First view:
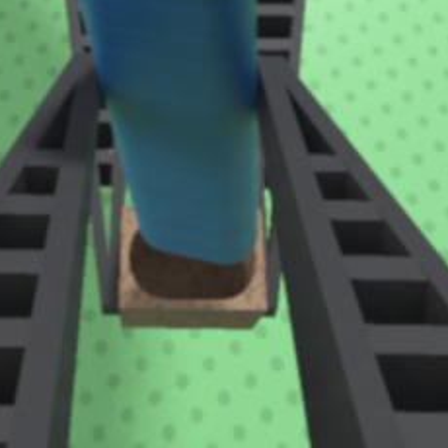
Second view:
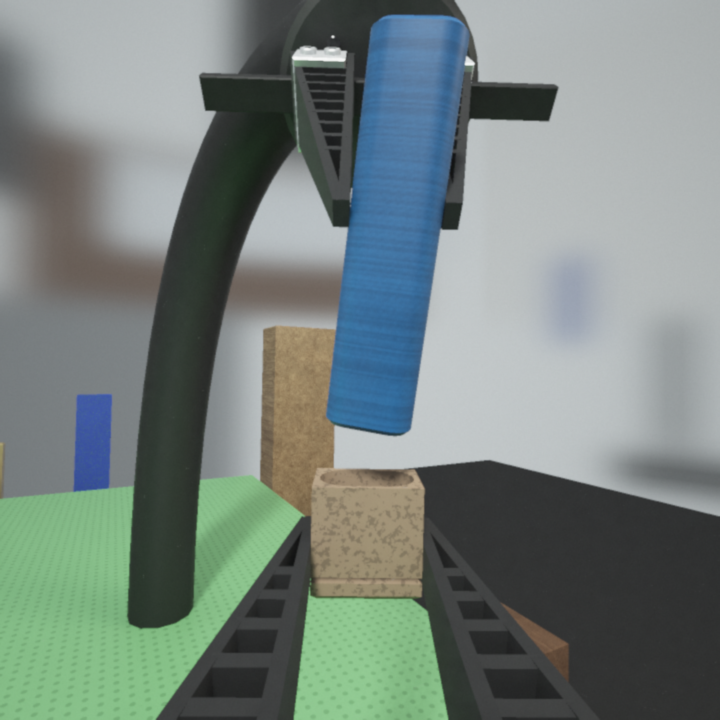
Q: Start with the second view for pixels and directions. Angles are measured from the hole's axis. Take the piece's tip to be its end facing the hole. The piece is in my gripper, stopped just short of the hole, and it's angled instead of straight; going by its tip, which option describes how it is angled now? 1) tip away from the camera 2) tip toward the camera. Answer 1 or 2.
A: 1
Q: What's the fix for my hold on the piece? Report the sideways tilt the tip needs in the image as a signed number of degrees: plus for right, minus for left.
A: 6°
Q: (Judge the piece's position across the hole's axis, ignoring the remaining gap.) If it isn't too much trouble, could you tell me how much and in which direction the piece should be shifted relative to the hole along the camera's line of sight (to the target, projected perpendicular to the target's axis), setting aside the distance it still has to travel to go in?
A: 2.2 mm away from the camera
